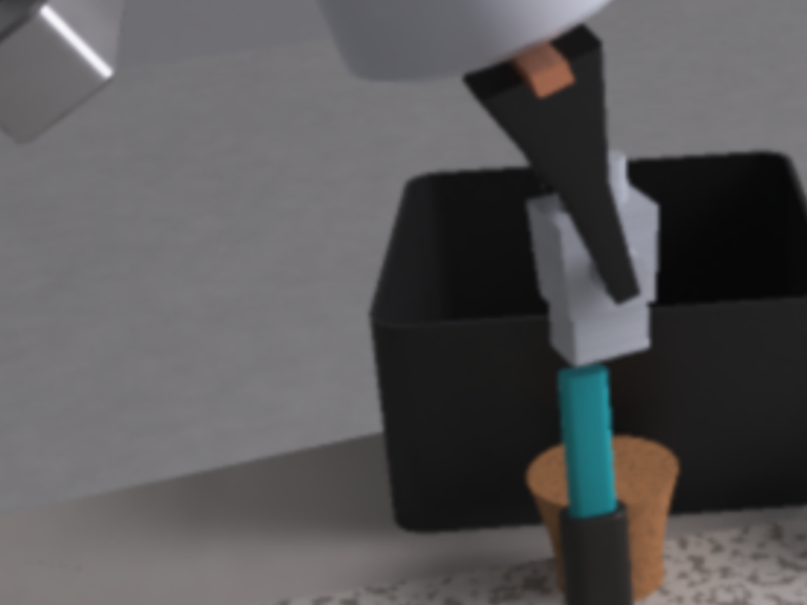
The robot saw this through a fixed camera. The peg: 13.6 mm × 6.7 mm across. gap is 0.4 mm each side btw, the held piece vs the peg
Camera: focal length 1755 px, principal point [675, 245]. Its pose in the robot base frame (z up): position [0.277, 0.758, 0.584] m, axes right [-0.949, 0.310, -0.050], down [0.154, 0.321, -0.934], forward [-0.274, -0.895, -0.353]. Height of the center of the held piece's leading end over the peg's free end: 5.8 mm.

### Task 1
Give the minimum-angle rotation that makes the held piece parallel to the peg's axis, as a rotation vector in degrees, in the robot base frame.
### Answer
[3, 0, 0]
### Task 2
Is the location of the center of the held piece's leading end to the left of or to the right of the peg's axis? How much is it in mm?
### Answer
Right, 5.6 mm
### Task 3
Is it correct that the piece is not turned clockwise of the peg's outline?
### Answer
Yes
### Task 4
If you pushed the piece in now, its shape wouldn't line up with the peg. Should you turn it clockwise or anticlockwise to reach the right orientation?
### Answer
Turn it clockwise.
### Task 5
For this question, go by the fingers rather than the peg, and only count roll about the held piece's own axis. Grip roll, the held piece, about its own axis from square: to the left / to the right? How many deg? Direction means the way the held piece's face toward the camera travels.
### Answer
Right, 9°
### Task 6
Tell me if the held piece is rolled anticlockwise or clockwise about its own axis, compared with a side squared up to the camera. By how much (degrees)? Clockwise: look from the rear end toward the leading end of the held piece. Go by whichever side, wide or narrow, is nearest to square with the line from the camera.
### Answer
Anticlockwise, 24°
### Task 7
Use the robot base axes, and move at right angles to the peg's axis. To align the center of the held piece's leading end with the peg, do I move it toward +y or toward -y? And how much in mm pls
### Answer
+y, 1.6 mm
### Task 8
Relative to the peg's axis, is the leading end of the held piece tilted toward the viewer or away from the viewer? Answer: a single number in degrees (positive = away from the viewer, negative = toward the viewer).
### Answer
+3
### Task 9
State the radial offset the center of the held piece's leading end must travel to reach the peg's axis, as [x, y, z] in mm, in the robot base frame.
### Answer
[6.2, 1.6, 0.0]
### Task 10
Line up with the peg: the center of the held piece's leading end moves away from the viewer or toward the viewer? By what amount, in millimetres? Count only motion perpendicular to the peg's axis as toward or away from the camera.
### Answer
Toward, 3.0 mm
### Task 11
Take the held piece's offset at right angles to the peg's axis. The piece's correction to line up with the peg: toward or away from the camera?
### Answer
Toward
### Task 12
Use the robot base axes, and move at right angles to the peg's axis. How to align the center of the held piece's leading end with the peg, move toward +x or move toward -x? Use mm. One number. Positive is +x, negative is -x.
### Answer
+6.2
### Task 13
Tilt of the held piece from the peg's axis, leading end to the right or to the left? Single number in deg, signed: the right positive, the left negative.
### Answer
-1
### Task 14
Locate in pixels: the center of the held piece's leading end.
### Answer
[600, 346]
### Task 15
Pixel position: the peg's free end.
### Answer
[581, 371]
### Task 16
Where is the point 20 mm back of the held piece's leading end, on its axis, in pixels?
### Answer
[596, 281]
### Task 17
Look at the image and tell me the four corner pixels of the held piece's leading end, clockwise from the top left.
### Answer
[550, 344], [624, 325], [650, 347], [574, 367]
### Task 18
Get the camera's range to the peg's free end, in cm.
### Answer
49.0 cm
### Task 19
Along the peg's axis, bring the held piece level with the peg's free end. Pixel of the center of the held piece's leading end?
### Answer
[601, 365]
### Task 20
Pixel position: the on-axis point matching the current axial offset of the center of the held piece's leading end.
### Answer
[580, 352]
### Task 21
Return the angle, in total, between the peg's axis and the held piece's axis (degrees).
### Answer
3°
